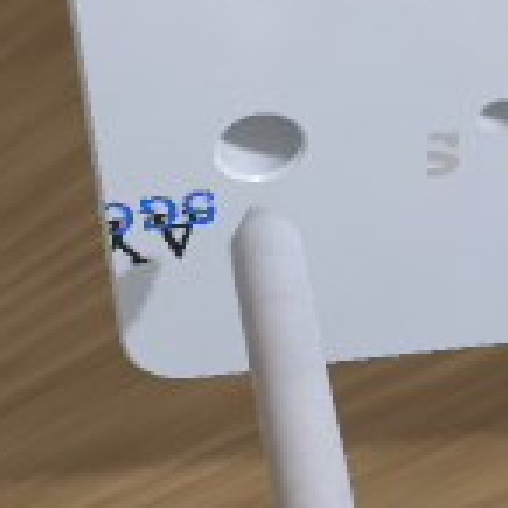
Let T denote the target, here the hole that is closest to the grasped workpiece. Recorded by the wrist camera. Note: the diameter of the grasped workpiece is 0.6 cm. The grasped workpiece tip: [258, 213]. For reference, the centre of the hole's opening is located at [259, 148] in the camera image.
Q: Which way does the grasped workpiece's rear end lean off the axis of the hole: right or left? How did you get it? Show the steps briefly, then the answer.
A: Tip at [258, 213]
30 mm back along its center line: [309, 486]
If it were straight, that would be at [290, 486]
The difference has a component of 18.9 px right
At about 13.16 px/mm, that's 18.9 / 13.16 = 1.4 mm
Its rear end leans asin(1.4 / 30) = 3° that way, so its tip points left
Answer: Right
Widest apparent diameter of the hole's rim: 84 px
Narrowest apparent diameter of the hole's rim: 59 px
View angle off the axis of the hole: 44 degrees
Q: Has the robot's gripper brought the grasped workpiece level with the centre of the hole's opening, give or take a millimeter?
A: No
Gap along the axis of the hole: 8.2 mm
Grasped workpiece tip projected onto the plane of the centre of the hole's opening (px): [250, 148]
